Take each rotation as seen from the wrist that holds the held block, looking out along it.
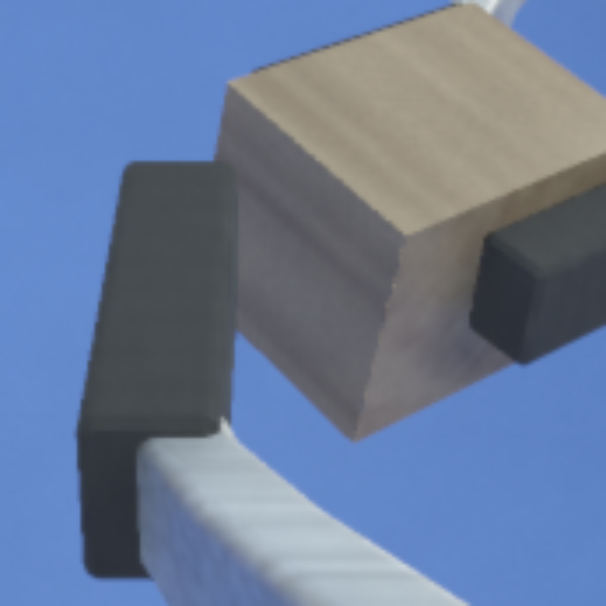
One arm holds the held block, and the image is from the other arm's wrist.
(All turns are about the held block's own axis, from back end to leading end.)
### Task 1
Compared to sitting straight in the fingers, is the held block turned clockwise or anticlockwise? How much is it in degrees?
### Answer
5 degrees anticlockwise
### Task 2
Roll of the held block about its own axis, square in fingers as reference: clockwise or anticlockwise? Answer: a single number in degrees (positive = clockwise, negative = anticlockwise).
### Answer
-5
